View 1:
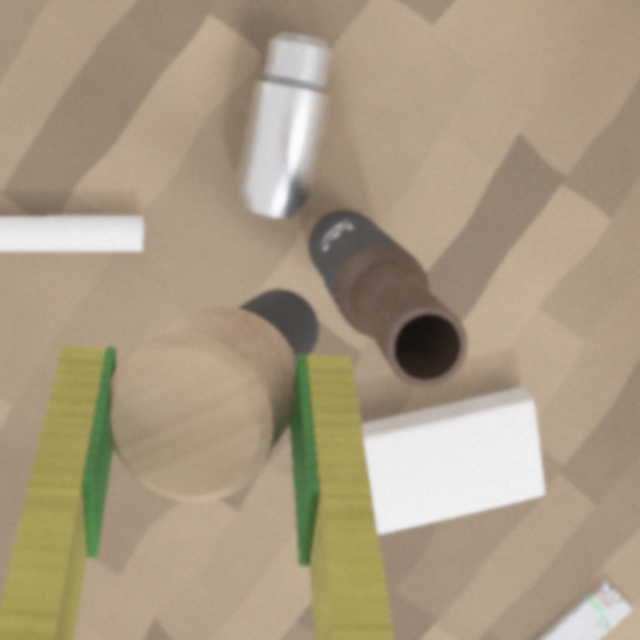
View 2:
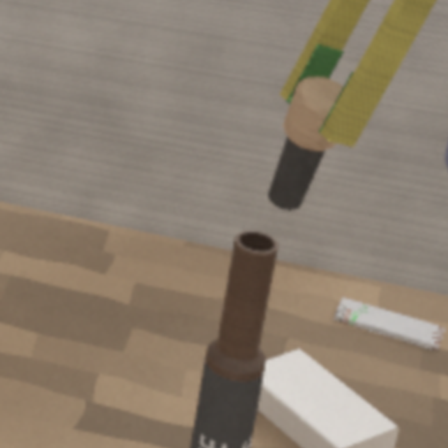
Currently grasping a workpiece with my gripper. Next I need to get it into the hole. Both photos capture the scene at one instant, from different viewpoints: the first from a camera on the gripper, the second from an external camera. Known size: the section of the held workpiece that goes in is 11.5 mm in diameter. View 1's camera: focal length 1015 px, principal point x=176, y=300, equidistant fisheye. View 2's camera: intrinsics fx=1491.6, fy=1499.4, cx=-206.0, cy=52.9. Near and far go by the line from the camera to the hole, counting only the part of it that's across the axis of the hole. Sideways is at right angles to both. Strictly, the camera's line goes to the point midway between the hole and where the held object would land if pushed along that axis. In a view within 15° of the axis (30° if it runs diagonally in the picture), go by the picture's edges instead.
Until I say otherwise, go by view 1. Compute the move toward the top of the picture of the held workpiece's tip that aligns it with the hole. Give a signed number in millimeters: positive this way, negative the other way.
-12

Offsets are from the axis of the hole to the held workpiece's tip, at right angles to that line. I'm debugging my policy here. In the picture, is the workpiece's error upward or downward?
Upward

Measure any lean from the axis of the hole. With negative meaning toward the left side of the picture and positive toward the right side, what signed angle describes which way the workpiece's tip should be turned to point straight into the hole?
-15°

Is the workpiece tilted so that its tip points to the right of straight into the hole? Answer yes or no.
yes
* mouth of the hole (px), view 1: x=427, y=347
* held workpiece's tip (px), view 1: x=279, y=327
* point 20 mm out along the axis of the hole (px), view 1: x=453, y=380
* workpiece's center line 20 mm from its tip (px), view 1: x=244, y=363
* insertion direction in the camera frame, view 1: [0.04, -0.20, 0.98]
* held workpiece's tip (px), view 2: x=284, y=198
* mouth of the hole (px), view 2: x=256, y=241
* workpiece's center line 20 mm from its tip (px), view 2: x=303, y=151
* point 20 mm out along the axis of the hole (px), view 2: x=265, y=190
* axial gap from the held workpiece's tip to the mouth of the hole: 35 mm
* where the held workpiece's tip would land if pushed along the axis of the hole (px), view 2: x=267, y=293
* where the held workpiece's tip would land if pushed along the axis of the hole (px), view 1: x=266, y=278

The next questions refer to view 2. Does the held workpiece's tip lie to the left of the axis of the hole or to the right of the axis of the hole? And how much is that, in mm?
6 mm right

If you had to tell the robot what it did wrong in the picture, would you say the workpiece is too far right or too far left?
I'd say it's too far right.

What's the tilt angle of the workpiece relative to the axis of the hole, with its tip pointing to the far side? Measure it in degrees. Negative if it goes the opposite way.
+13

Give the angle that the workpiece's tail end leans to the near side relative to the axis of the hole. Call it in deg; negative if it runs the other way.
+13
